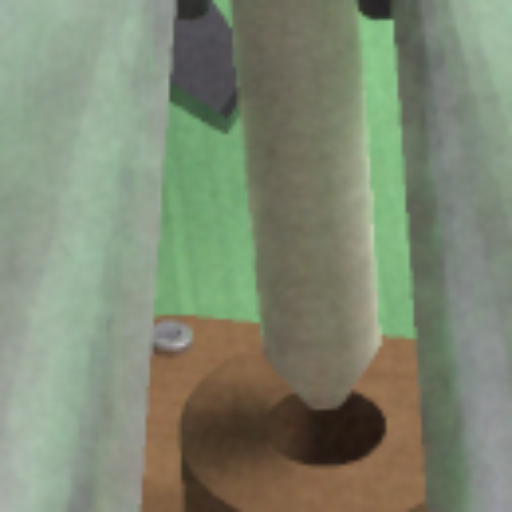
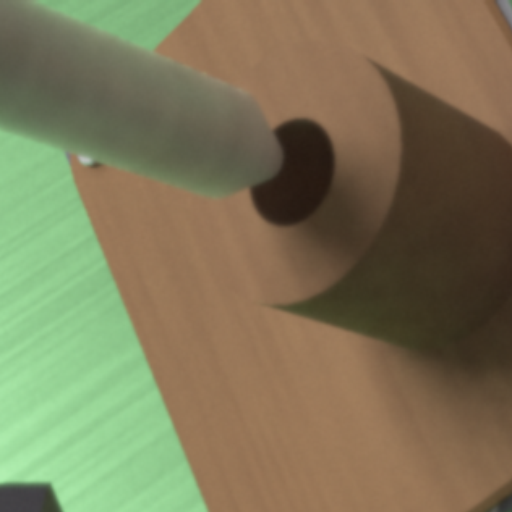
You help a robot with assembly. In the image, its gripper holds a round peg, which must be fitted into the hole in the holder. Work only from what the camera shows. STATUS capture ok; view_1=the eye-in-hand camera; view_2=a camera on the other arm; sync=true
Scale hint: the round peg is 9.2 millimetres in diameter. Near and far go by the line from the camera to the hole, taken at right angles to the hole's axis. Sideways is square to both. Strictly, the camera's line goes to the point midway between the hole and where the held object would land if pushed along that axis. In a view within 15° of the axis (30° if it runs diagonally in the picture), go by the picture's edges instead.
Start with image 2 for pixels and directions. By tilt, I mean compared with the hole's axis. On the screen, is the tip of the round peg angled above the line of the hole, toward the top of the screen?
Yes
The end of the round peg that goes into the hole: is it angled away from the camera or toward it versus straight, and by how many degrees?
Away from the camera, 2.4°
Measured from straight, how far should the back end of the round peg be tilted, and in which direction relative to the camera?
2.4°, away from the camera
